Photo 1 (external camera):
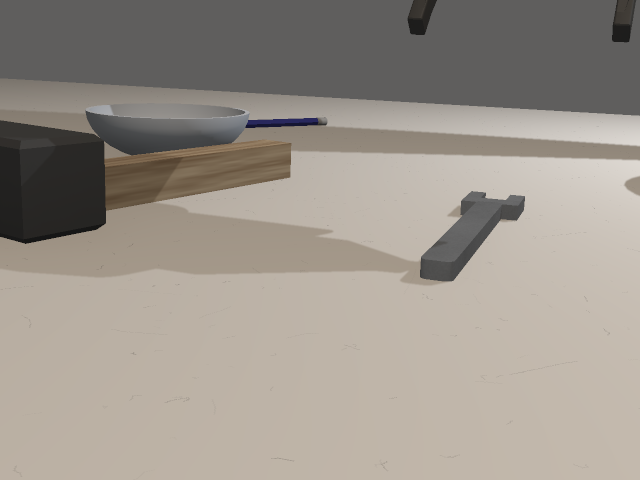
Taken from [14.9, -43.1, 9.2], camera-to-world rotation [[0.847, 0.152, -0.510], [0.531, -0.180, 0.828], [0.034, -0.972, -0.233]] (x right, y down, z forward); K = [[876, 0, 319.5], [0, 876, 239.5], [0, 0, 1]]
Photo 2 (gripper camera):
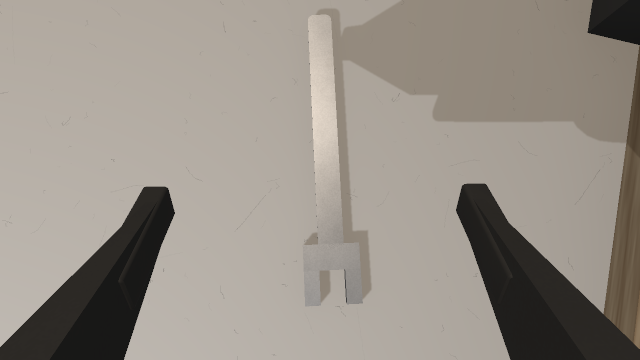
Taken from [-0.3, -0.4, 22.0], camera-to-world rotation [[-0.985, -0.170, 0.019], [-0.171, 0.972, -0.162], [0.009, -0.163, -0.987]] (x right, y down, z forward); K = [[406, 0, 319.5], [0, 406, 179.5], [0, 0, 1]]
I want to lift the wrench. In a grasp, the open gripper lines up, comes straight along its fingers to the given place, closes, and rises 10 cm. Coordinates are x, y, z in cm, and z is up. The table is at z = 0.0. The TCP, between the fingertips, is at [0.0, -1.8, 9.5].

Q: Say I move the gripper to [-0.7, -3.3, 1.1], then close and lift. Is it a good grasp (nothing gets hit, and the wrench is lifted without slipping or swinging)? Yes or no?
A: No

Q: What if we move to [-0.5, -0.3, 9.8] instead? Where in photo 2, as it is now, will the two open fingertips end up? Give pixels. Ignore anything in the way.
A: [172, 251] and [471, 248]

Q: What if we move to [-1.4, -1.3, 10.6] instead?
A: [199, 224] and [517, 220]

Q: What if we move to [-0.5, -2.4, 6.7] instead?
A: [213, 195] and [447, 193]

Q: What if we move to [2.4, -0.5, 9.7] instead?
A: [79, 228] and [375, 225]
